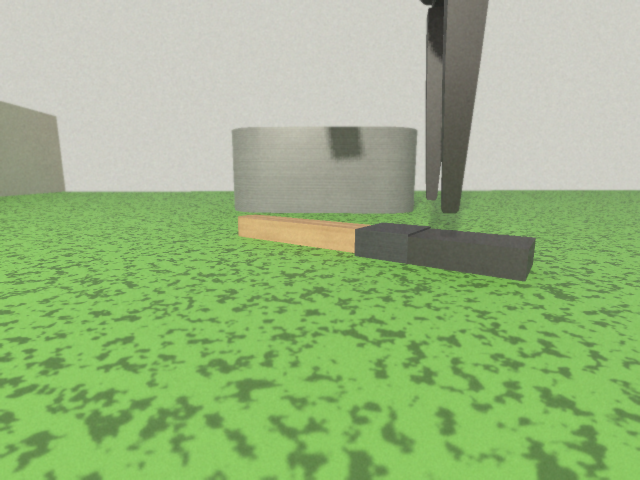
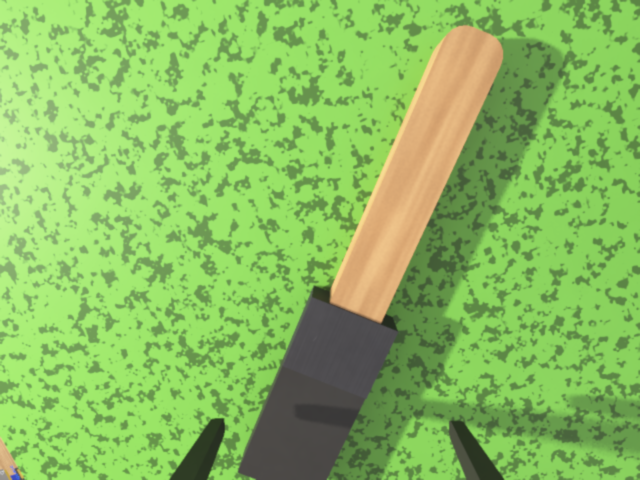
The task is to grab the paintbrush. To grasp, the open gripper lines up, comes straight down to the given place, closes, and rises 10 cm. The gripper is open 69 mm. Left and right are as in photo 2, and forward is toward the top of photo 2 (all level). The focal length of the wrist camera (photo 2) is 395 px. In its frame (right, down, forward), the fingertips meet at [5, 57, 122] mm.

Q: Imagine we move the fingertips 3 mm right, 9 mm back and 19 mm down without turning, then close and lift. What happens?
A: It's held firmly, and lifts cleanly.

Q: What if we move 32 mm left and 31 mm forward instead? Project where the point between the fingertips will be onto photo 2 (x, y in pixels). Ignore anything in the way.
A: [229, 329]

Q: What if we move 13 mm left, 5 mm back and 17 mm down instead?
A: [298, 407]

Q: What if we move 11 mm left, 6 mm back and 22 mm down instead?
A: [304, 400]

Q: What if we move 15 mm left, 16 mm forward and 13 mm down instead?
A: [291, 356]
